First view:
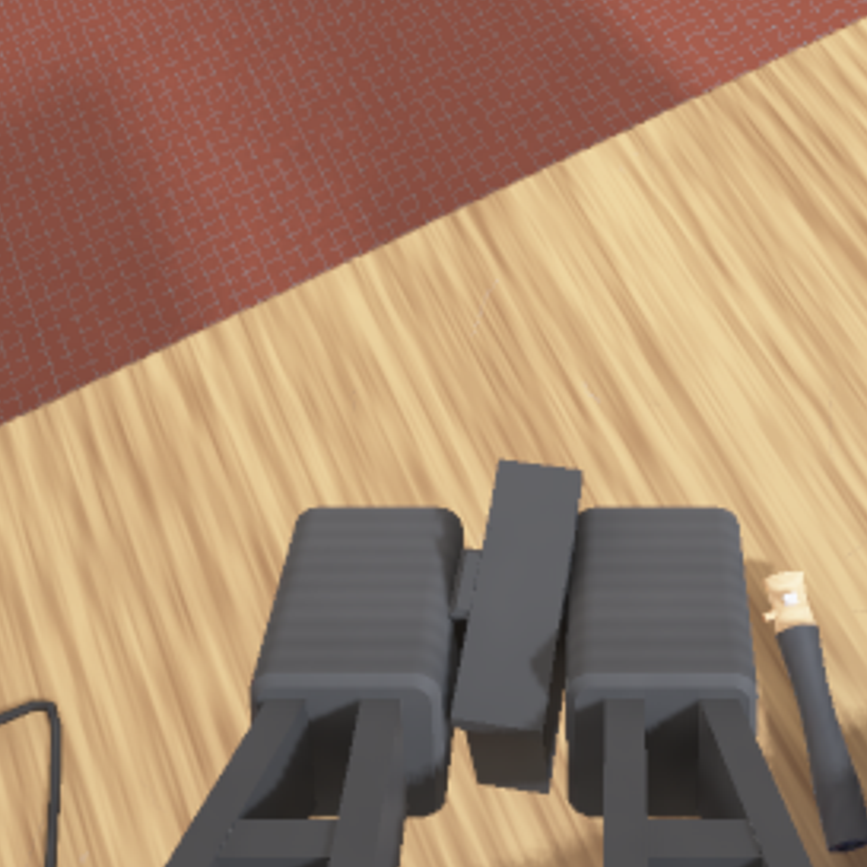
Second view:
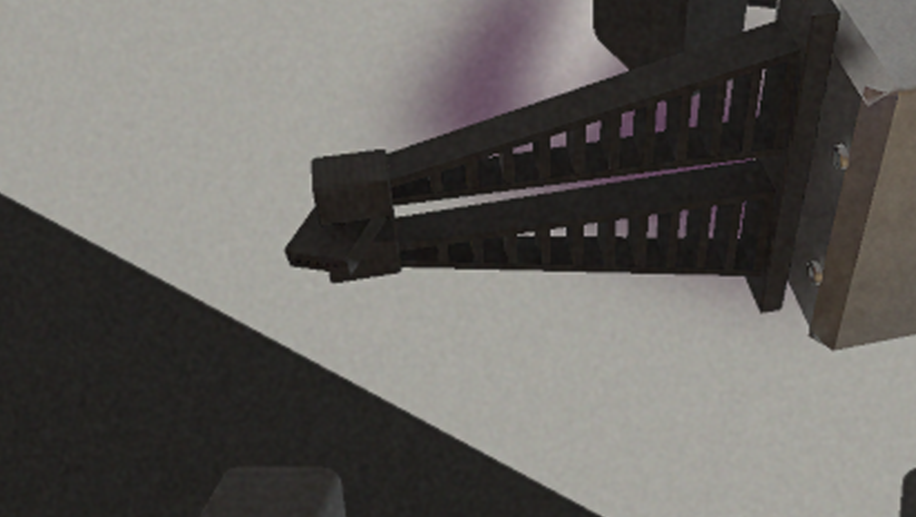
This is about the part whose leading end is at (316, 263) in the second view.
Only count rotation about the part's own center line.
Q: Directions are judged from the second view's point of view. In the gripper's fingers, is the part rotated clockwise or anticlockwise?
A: anticlockwise
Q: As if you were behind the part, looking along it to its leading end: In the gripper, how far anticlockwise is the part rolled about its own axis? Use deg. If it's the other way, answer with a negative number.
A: -8
